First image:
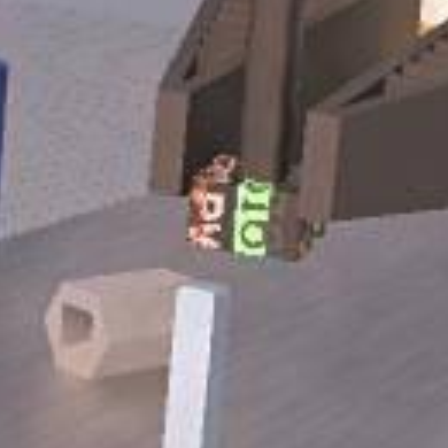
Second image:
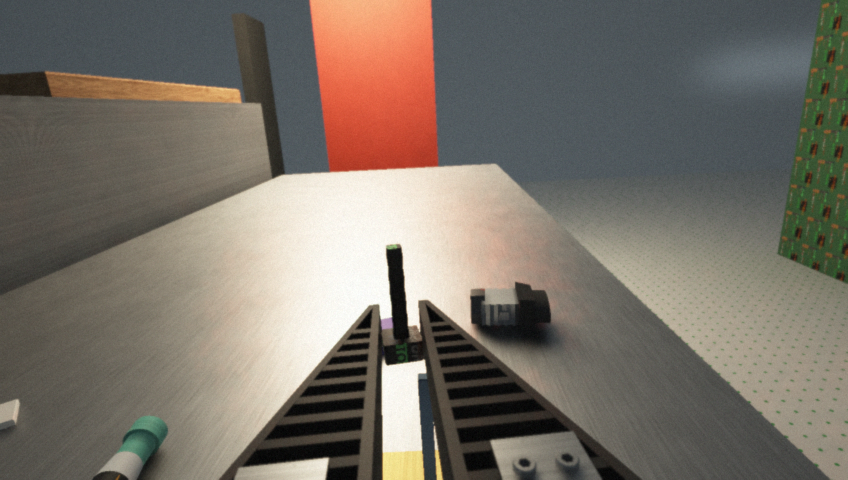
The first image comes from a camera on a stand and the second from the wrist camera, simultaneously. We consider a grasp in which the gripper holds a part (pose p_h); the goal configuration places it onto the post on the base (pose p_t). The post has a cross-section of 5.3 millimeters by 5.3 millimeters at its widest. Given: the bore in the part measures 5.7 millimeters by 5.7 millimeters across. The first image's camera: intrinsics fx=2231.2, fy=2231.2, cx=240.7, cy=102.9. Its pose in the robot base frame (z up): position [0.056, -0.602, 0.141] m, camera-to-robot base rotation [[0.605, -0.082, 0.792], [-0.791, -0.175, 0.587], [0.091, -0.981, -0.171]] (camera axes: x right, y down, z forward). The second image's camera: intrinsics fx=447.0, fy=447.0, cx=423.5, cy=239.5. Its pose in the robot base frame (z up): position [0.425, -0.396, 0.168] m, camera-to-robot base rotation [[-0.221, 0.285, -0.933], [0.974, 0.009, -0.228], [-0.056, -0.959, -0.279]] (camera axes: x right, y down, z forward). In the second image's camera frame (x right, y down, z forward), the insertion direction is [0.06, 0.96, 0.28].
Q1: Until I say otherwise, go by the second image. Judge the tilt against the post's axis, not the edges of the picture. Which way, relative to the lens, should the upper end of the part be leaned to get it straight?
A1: Toward the lens
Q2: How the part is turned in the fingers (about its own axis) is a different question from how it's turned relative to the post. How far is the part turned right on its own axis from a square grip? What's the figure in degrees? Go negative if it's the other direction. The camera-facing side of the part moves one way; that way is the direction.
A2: 5
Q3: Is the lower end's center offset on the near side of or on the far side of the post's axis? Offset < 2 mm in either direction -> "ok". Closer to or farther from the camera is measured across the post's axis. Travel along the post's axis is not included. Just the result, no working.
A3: far side
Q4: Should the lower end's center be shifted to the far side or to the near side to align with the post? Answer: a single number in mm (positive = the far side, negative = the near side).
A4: -3
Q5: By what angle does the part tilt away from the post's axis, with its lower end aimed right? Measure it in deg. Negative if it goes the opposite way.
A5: 0
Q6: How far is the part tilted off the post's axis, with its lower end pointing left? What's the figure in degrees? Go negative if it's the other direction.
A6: 0
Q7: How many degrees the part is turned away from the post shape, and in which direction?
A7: 10° counterclockwise
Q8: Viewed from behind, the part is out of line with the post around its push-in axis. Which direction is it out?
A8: Counterclockwise
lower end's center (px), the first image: (256, 239)
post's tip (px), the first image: (205, 285)
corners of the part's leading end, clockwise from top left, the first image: (184, 245), (216, 217), (326, 234), (299, 263)
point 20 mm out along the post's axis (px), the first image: (219, 133)
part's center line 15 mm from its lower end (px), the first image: (267, 122)
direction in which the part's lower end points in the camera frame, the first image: [-0.08, 0.97, 0.21]
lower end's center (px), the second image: (402, 354)
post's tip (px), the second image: (424, 375)
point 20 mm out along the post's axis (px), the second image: (421, 329)
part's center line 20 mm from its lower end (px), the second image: (398, 306)
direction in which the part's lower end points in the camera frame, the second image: [0.07, 0.97, 0.24]
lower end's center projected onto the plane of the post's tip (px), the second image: (404, 372)
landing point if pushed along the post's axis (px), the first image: (250, 301)
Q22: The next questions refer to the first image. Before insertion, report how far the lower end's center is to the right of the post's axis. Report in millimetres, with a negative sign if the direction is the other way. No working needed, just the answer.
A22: 6
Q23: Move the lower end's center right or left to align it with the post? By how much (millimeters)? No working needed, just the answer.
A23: left, 6 mm
